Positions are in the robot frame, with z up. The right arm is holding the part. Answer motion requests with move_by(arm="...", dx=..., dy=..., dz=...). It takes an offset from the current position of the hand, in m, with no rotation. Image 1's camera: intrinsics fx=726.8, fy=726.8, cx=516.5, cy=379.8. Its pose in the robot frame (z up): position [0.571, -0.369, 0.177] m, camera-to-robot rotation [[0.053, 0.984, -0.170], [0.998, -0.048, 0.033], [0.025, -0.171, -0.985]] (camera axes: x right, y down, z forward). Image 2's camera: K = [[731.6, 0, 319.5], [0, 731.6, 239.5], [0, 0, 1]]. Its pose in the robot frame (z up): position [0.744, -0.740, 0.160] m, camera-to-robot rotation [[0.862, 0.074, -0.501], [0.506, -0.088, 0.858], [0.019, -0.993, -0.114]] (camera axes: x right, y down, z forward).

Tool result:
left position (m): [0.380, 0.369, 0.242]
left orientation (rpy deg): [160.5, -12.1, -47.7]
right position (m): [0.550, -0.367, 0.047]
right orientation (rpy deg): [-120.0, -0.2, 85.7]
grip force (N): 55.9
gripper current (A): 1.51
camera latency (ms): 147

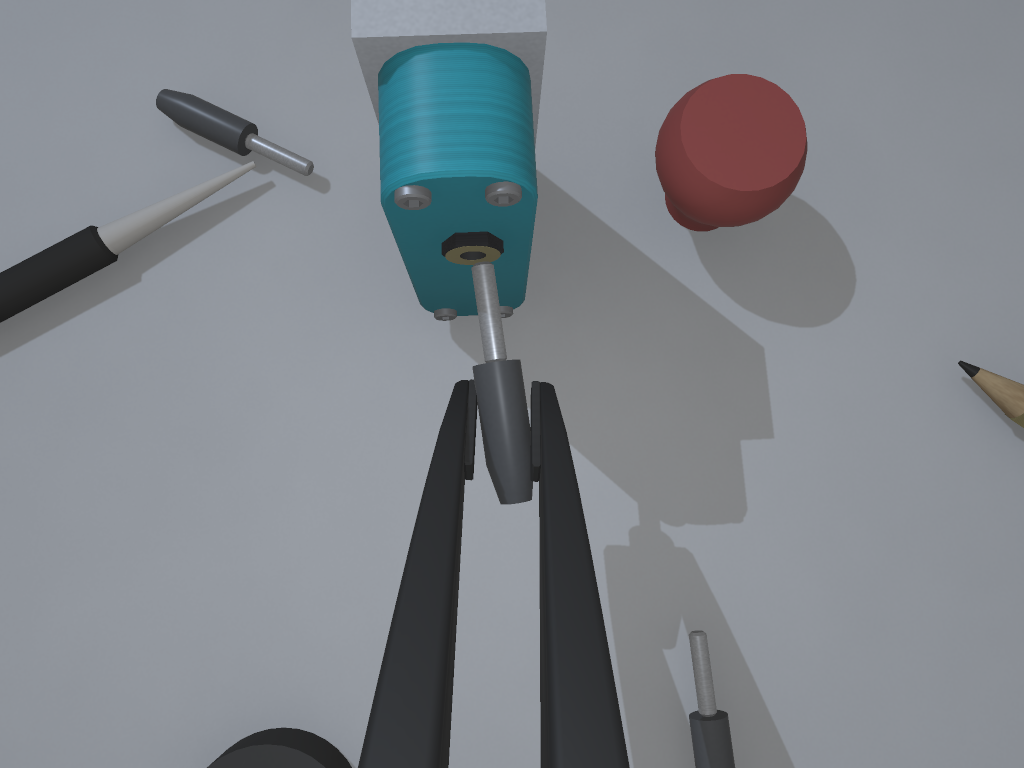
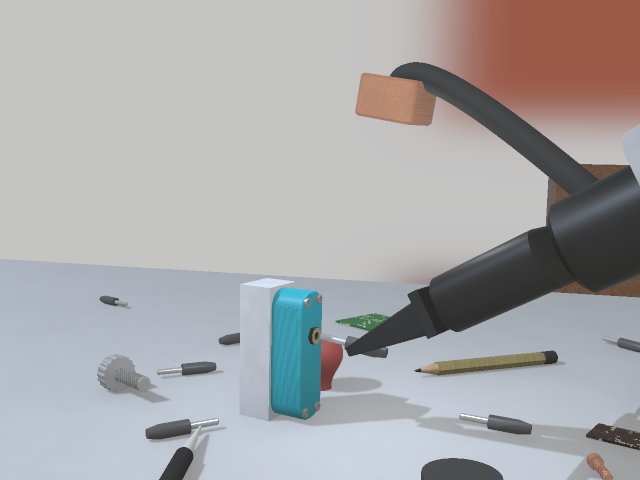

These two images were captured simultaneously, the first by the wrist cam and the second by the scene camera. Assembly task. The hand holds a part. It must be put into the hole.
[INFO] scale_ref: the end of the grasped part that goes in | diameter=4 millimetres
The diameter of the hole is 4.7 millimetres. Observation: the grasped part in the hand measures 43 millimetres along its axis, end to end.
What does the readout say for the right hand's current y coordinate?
-0.367
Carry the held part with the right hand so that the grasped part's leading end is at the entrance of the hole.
move_by(arm="right", dx=-0.002, dy=-0.002, dz=0.000)
